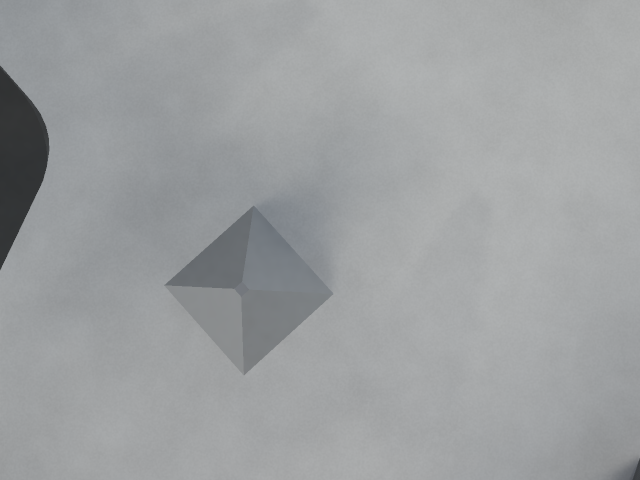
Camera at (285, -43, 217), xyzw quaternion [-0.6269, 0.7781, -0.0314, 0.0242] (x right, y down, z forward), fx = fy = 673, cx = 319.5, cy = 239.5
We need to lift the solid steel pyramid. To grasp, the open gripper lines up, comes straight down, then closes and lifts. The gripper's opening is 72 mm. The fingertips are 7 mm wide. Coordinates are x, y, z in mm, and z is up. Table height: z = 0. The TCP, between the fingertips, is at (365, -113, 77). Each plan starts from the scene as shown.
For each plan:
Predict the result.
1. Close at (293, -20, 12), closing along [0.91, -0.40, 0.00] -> It slips out of the fingers as they lift.
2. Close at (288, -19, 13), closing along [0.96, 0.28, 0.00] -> It slips out of the fingers as they lift.
